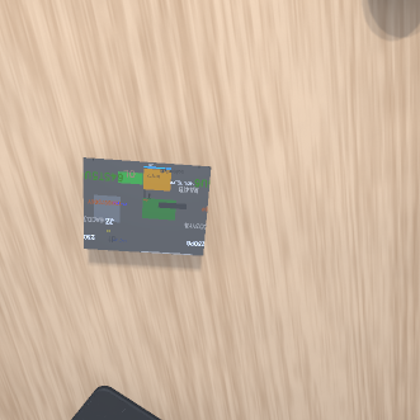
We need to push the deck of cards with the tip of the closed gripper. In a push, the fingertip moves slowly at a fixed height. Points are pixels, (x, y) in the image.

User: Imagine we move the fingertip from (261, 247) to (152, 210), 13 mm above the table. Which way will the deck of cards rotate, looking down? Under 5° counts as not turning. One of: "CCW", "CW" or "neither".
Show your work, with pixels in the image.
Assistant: In the image, it goes mostly left.
The center of mass is at (146, 208).
The push's line passes through the center of mass.
Pushing left, through the center of mass, slides it with almost no turn.
Answer: neither
